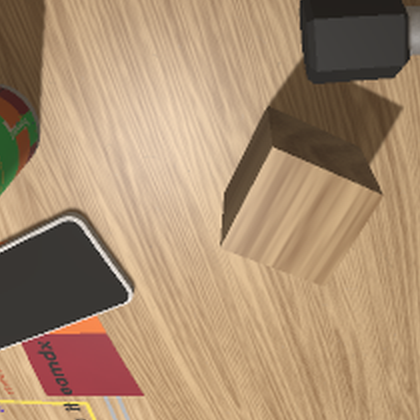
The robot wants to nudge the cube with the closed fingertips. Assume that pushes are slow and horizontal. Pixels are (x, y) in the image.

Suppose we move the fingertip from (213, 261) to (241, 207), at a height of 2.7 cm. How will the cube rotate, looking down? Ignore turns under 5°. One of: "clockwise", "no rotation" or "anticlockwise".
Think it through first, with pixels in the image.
In the image, it goes mostly up.
The center of mass is at (295, 193).
The push's line passes left of the center of mass.
Pushing up, left of the center of mass, turns it clockwise.
Answer: clockwise
